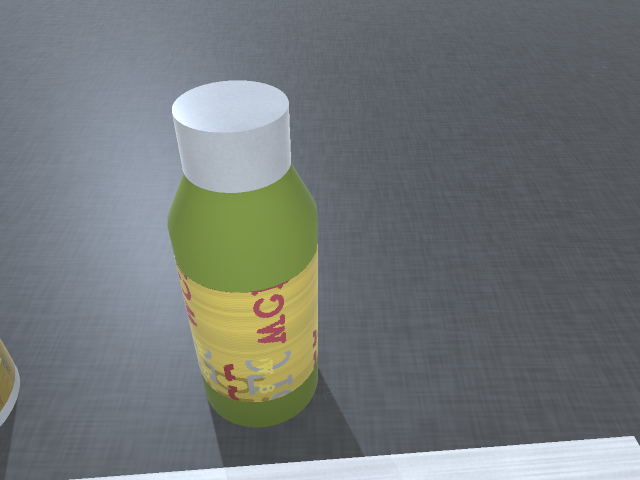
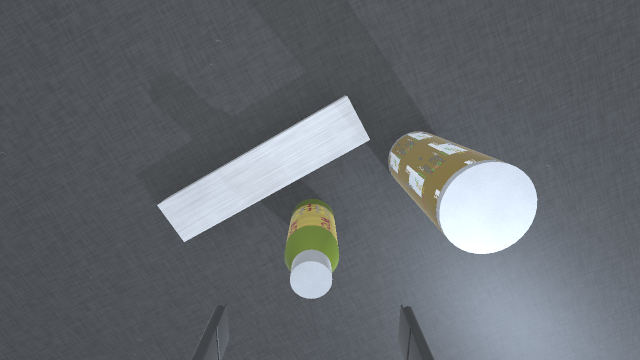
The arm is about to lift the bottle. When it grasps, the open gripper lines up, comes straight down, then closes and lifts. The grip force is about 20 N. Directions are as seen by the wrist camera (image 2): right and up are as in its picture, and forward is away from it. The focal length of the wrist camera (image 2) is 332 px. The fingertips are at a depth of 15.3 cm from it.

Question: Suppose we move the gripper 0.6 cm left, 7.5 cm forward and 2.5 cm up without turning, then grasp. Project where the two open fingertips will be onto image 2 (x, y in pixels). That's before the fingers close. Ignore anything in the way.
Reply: (249, 238) and (364, 239)

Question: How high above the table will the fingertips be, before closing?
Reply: 9.3 cm

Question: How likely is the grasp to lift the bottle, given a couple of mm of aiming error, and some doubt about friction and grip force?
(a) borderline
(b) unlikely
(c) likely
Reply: b
